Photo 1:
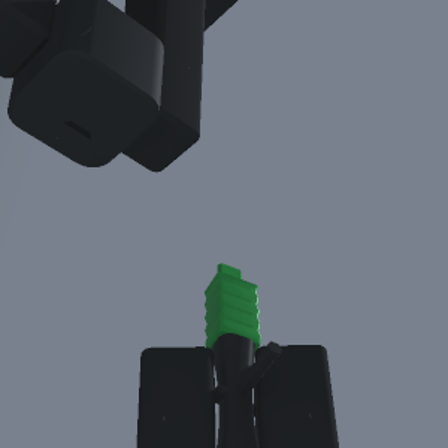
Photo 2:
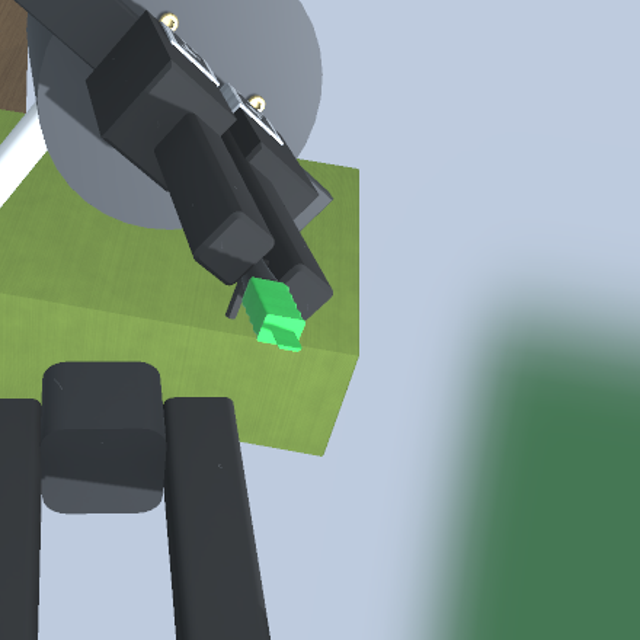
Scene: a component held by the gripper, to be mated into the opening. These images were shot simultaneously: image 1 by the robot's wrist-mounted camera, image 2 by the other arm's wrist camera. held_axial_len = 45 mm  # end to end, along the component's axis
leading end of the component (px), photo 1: (230, 267)
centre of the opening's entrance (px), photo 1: (79, 129)
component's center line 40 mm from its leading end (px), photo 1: (237, 440)
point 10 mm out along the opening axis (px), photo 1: (73, 172)
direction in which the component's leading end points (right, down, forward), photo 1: [-0.06, -0.71, 0.70]
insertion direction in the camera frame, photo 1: [-0.01, -0.82, 0.58]
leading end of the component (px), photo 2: (289, 348)
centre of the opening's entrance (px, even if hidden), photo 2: (109, 390)
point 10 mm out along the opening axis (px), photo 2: (107, 351)
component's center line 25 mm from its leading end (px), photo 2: (257, 280)
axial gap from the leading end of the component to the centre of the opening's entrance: 12.0 mm
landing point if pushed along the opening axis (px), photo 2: (299, 395)
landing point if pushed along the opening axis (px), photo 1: (231, 217)

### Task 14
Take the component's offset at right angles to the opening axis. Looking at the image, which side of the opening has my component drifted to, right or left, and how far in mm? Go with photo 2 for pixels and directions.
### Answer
Right, 31.9 mm

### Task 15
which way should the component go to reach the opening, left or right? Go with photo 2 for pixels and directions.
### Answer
left

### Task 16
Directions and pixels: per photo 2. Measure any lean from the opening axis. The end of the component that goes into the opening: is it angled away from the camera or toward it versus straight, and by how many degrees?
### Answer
Toward the camera, 8°

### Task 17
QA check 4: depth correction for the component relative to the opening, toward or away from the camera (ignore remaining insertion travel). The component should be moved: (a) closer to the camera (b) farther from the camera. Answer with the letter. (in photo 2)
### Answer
a

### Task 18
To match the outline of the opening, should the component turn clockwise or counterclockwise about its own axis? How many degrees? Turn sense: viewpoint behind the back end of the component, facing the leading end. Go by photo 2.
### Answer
clockwise, 15°

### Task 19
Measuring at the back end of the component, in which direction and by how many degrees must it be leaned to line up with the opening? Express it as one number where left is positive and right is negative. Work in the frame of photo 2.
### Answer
-6°

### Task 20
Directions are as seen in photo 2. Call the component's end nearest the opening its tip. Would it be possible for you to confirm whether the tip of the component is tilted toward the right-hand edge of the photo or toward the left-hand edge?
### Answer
It is tilted toward the right-hand edge.
